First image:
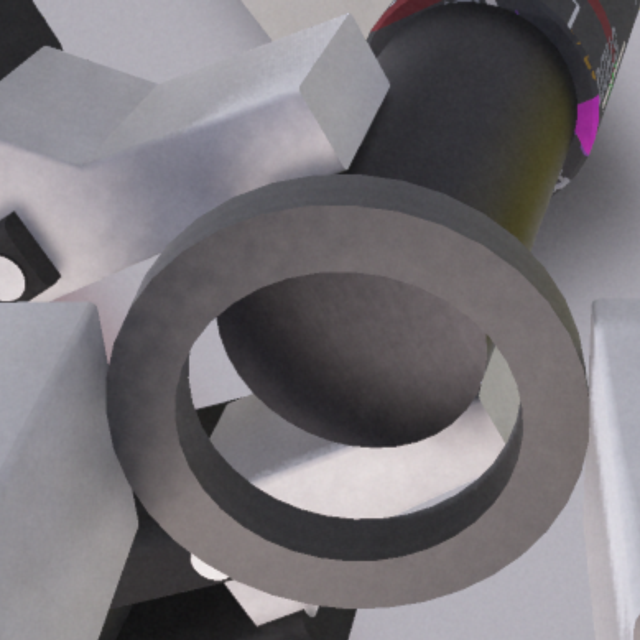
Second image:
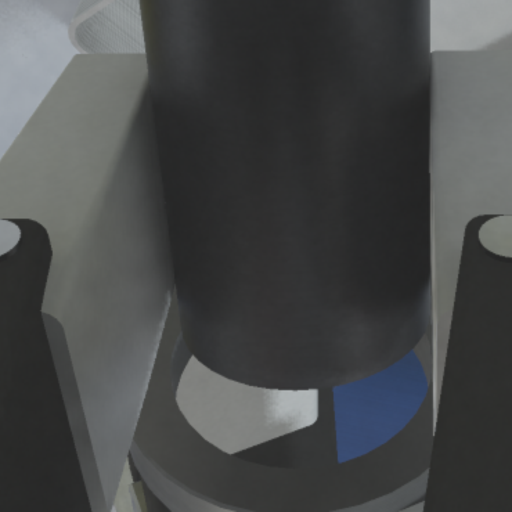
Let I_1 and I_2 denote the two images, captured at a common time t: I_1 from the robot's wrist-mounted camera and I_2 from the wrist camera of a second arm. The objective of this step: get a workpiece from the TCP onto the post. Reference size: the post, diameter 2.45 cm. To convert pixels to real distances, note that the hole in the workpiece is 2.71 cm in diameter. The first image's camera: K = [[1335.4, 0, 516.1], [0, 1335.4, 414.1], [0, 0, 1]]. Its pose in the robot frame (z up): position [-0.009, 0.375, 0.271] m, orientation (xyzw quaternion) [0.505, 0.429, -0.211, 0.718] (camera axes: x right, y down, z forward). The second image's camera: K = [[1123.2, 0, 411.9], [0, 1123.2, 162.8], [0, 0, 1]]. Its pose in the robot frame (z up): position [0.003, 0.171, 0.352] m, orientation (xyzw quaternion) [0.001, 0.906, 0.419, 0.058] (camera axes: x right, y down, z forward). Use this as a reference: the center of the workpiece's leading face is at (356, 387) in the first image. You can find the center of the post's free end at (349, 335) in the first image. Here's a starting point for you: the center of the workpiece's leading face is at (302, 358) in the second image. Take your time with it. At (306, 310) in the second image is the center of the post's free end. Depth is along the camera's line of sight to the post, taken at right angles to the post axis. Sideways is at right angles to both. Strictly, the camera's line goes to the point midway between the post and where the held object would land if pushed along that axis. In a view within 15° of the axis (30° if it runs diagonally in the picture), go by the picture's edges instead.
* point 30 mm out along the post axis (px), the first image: (225, 562)
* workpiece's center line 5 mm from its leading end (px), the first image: (351, 420)
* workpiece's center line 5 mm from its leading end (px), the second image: (303, 389)
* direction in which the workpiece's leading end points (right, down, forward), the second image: [0.04, -0.77, -0.64]
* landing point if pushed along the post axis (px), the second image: (298, 294)
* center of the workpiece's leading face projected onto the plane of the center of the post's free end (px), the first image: (382, 335)

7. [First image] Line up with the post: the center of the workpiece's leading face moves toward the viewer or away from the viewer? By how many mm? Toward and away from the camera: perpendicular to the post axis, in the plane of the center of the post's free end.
away, 2 mm

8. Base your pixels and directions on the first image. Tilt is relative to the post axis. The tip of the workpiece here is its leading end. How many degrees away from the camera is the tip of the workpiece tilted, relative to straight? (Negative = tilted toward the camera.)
8°

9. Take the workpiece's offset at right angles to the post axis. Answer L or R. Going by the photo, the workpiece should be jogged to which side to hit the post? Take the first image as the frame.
L

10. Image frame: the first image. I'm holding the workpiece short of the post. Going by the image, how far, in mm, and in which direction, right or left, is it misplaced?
3 mm, right

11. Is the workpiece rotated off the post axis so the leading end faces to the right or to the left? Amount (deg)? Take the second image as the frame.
right, 2 degrees

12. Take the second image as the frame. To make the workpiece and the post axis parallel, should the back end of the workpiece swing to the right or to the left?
right
